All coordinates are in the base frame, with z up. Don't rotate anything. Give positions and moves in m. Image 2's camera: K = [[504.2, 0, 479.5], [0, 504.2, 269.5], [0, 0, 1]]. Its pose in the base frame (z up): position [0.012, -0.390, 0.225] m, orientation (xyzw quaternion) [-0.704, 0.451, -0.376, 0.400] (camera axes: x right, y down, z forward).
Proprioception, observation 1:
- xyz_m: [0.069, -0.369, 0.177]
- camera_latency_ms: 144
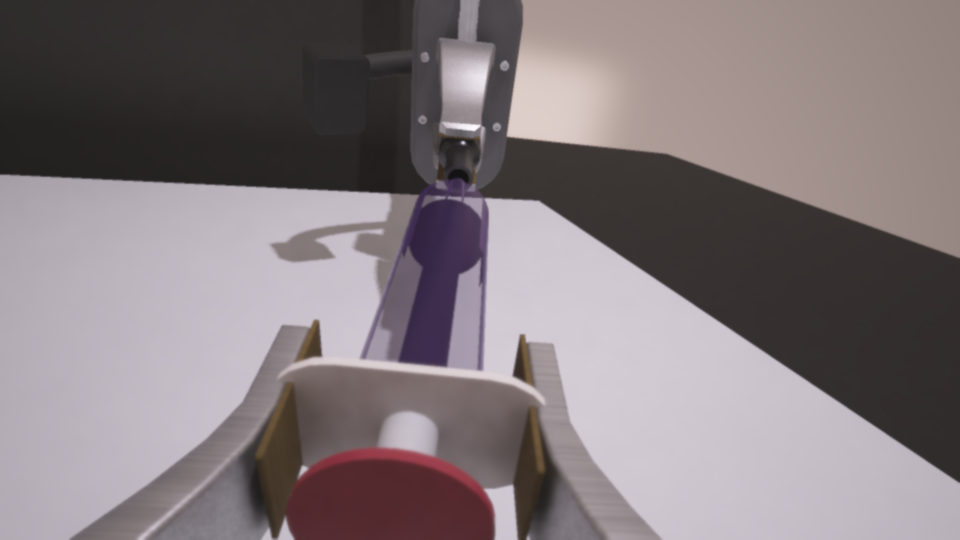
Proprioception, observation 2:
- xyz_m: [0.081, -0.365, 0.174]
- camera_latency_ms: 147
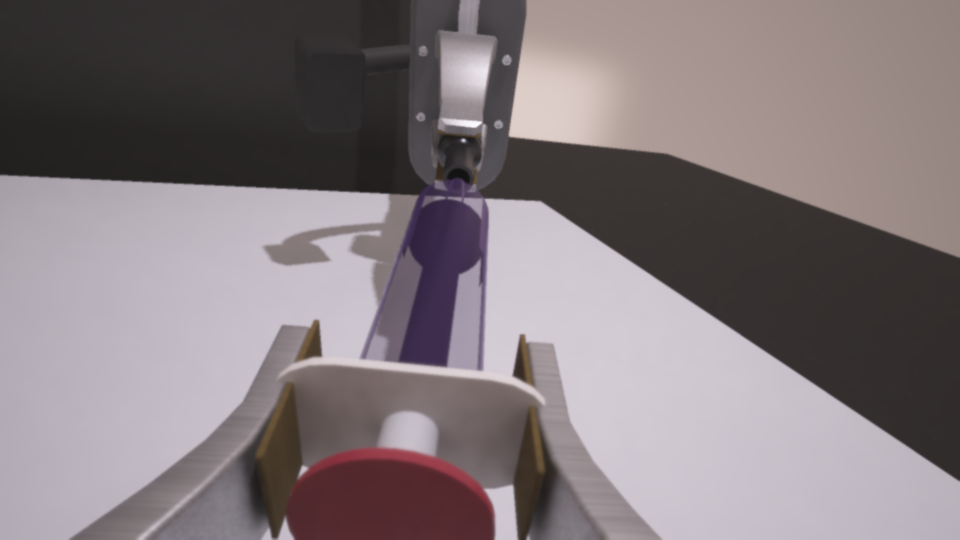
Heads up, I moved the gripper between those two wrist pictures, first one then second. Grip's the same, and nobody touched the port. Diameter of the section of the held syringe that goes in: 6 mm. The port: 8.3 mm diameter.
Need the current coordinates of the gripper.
[0.081, -0.365, 0.174]

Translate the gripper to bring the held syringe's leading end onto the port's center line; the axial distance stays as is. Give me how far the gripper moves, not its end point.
[0.001, 0.000, -0.005]
